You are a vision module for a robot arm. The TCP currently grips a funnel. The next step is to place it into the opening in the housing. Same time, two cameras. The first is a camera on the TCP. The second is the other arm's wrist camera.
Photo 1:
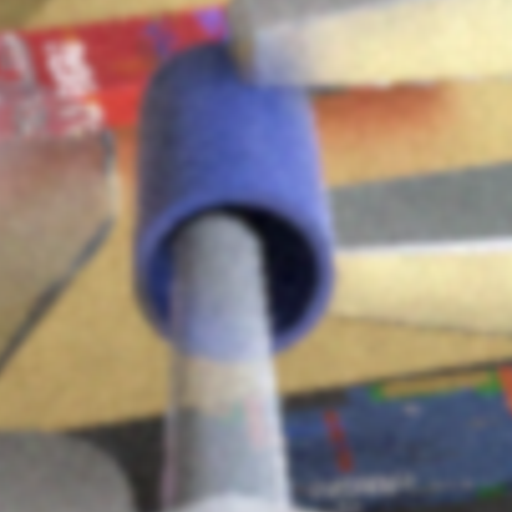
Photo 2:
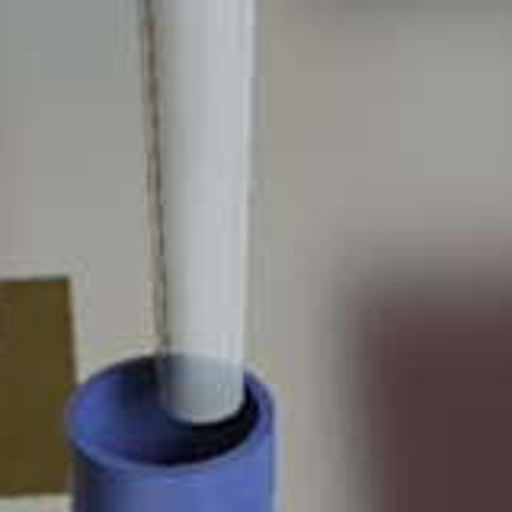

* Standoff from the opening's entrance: 0.1 mm
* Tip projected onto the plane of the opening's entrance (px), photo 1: x=215, y=252
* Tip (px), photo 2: x=200, y=397
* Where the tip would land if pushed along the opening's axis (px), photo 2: x=200, y=399
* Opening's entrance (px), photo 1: x=234, y=277
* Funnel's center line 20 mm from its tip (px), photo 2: x=197, y=193
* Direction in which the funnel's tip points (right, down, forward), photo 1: [-0.07, -0.39, 0.92]
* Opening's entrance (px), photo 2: x=170, y=410
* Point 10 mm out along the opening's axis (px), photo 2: x=168, y=310
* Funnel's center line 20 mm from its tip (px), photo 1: x=221, y=380
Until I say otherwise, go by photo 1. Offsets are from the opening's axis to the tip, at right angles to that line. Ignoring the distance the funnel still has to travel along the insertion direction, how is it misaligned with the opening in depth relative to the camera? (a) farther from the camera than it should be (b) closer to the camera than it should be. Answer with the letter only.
b
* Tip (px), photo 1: x=215, y=253
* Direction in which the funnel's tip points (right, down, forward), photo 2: [0.01, 0.93, 0.38]
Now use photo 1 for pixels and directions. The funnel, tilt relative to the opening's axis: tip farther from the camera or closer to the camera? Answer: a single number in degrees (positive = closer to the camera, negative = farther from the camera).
0
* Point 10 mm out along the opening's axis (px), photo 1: x=237, y=338
